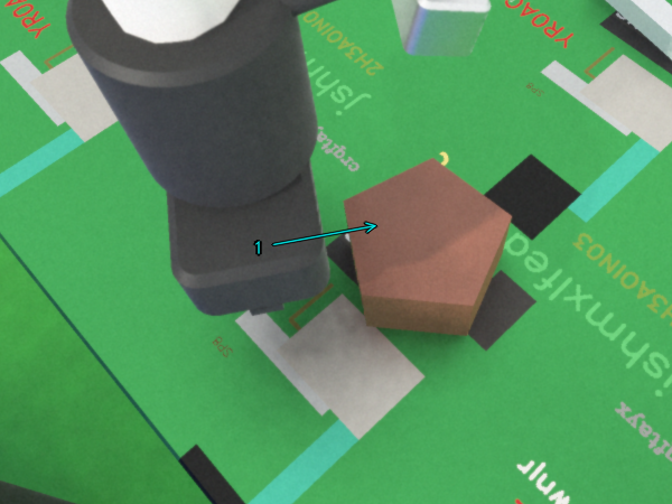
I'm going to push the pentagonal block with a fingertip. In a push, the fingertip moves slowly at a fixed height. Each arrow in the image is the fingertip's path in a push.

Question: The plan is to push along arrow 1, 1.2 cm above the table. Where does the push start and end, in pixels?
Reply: From (273, 244) to (375, 225)

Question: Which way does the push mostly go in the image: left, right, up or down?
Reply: right

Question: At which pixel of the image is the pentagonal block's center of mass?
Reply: (423, 251)

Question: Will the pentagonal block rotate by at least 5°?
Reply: Yes.
